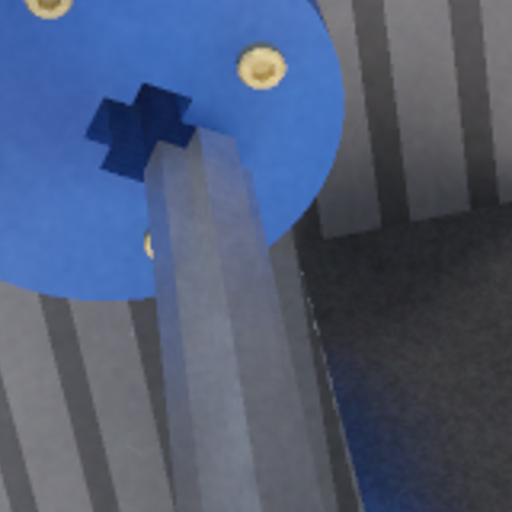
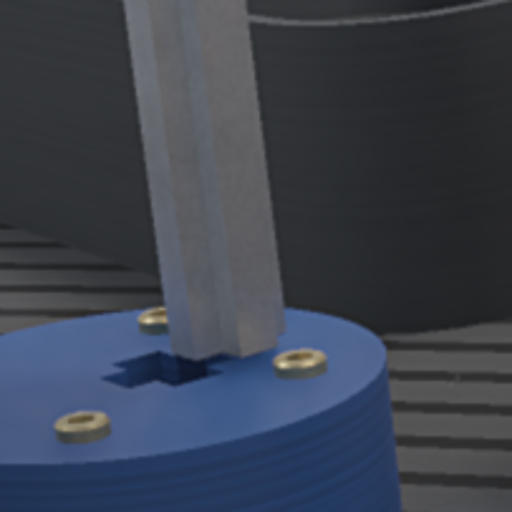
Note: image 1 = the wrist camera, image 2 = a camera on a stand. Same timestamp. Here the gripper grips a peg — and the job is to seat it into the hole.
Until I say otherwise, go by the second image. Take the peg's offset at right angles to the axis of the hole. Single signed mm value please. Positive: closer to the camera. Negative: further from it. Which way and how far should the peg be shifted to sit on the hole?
2.1
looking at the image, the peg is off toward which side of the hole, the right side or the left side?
the right side
